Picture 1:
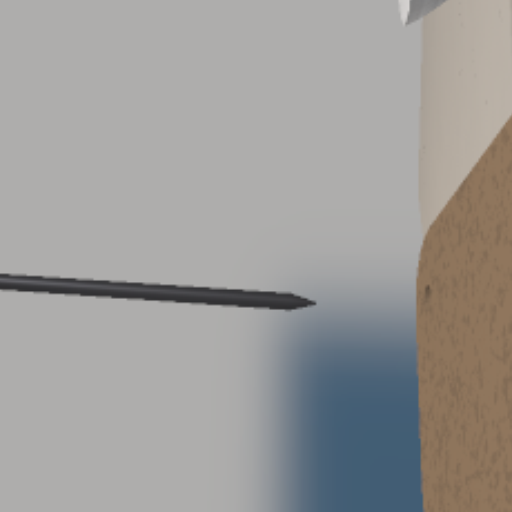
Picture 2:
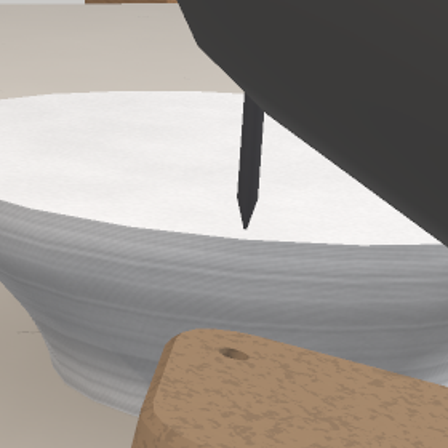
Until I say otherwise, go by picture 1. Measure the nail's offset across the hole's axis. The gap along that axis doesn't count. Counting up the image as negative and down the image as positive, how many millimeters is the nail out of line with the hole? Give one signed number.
+1.6 mm
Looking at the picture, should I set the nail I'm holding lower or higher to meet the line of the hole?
higher
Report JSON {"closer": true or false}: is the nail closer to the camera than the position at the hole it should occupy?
{"closer": false}
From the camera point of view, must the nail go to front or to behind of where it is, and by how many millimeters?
To front, 1.7 mm
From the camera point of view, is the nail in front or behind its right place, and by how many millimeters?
Behind, 1.7 mm
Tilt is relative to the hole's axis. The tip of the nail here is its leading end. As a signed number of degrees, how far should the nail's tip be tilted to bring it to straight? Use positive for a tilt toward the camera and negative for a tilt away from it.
-11°
